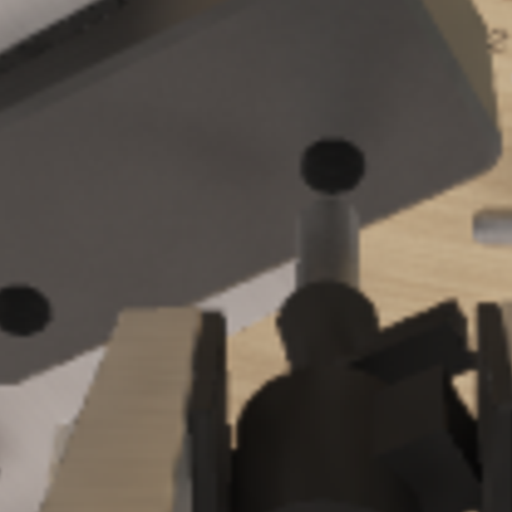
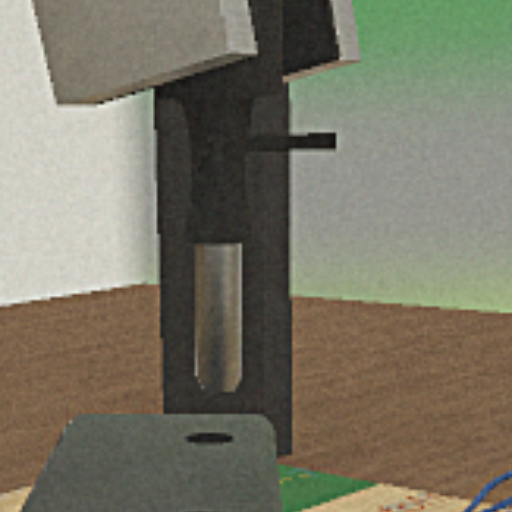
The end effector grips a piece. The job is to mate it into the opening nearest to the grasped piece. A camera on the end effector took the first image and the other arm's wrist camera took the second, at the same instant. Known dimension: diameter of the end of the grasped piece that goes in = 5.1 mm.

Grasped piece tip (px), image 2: (218, 388)
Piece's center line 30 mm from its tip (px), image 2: (218, 103)
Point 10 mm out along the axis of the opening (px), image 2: (209, 348)
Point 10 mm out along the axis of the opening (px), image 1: (331, 229)
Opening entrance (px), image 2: (209, 438)

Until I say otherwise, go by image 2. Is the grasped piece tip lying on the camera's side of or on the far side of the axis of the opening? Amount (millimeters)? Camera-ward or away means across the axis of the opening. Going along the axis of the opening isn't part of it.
Camera's side, 1 mm

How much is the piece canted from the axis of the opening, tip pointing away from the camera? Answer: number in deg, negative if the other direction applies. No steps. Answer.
0.0
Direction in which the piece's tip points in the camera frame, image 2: [0.02, 0.97, 0.24]
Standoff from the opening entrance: 6 mm
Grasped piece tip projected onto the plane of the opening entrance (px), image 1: (329, 180)
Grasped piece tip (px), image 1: (329, 215)
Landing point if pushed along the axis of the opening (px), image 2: (218, 439)
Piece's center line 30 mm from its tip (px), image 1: (326, 435)
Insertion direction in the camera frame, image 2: [0.02, 0.97, 0.24]
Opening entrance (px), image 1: (332, 166)

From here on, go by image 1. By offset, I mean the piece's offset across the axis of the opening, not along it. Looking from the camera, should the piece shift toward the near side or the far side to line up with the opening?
Near side
